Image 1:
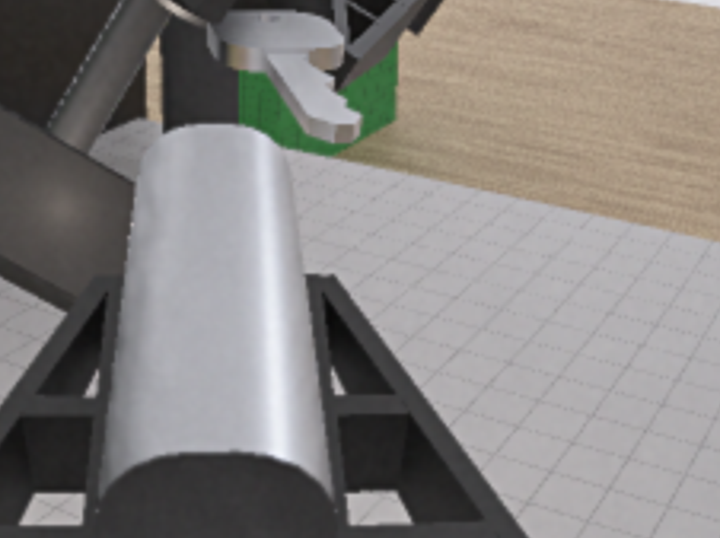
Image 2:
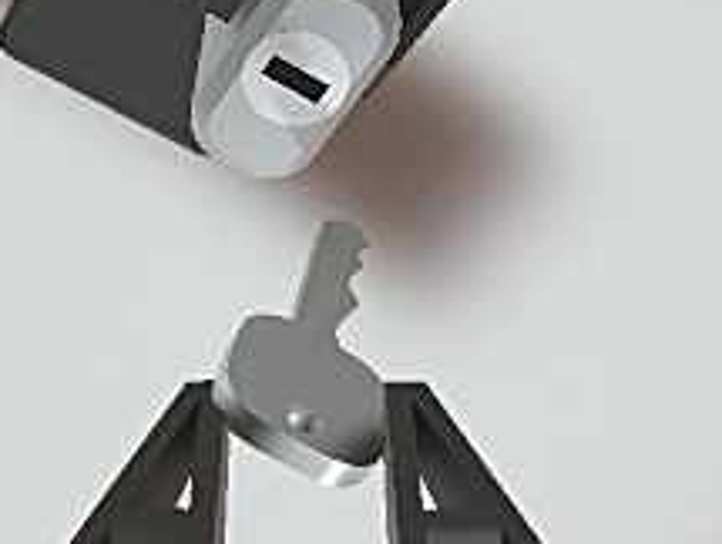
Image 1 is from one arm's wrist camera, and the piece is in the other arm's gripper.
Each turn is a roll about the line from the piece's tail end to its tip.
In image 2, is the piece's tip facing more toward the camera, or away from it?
away

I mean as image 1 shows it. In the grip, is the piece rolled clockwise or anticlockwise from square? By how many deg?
29.4° anticlockwise

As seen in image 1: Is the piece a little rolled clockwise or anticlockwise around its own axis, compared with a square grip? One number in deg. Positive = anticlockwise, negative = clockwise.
+29.4

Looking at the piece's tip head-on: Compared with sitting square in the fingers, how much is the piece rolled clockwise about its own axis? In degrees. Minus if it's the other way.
-29.4
